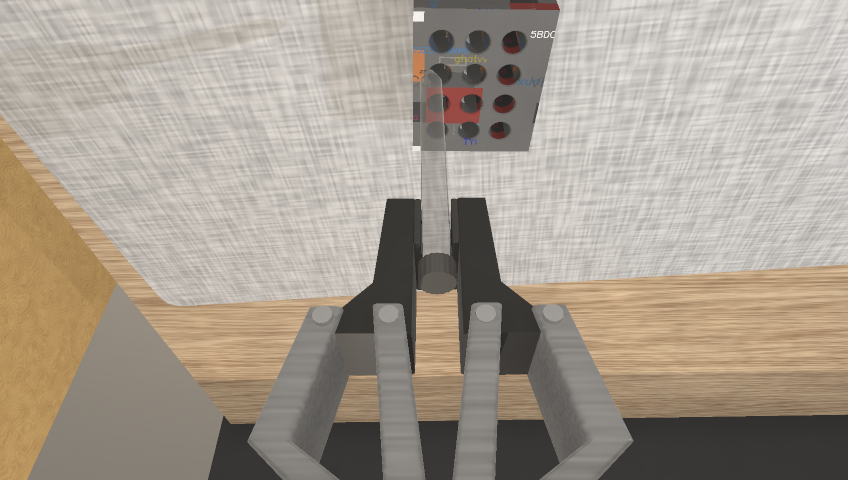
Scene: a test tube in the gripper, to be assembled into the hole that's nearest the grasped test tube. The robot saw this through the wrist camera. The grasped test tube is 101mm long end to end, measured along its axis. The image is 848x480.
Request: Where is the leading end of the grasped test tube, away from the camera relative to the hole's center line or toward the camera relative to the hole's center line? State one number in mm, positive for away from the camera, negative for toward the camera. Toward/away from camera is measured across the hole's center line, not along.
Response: -0.3
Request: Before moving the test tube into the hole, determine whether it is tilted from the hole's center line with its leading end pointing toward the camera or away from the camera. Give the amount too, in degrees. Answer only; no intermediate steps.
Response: 0 degrees
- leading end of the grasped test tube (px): (430, 72)
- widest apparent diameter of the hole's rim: 25 px
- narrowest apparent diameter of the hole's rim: 23 px
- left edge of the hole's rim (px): (429, 43)
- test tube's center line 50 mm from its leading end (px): (433, 156)
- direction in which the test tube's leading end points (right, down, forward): [-0.01, -0.76, 0.64]
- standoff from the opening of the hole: 22.4 mm
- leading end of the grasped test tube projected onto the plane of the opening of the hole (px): (429, 42)
